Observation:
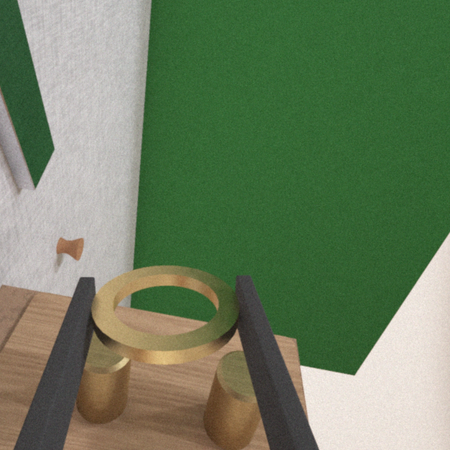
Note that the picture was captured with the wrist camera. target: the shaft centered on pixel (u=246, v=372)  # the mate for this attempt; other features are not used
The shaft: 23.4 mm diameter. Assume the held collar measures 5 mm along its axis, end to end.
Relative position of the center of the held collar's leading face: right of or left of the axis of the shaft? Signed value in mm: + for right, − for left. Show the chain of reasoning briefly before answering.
Leading end at [165, 313], shaft at [246, 372]
Gap along the axis ≈ 39.7 mm
Pushed straight on, it lands at [154, 385]
Its miss has a component of 85.5 px left
Scale that way ≈ 2.59 px/mm
Offset = 85.5 / 2.59 = 33.0 mm
=> -33.0
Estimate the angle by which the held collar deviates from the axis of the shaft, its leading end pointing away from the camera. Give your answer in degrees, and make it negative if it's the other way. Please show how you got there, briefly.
Leading end at [165, 313]
10 mm back along its center line: [165, 286]
If it were straight, that would be at [169, 291]
The difference has a component of 4.4 px farther from the camera
At about 2.3 px/mm, that's 4.4 / 2.3 = 1.9 mm
Its tail end leans asin(1.9 / 10) = 11° that way, so its leading end points closer to the camera
=> -11
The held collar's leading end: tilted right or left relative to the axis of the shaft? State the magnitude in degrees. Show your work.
Leading end at [165, 313]
10 mm back along its center line: [165, 286]
If it were straight, that would be at [169, 291]
The difference has a component of 5.3 px left
At about 3.11 px/mm, that's 5.3 / 3.11 = 1.7 mm
Its tail end leans asin(1.7 / 10) = 10° that way, so its leading end points right
=> right, 10°
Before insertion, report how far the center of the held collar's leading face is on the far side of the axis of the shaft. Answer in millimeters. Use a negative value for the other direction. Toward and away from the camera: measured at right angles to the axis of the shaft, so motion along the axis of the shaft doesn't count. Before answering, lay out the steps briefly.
Leading end at [165, 313], shaft at [246, 372]
Gap along the axis ≈ 39.7 mm
Pushed straight on, it lands at [154, 385]
Its miss has a component of 40.2 px closer to the camera
Scale that way ≈ 2.26 px/mm
Offset = 40.2 / 2.26 = 17.8 mm
=> -17.8
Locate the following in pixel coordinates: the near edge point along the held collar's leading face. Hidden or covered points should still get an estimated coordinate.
[140, 362]
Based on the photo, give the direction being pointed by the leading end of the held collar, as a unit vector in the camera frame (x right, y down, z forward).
[0.00, 0.95, 0.32]
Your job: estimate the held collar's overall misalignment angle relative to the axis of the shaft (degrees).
15°
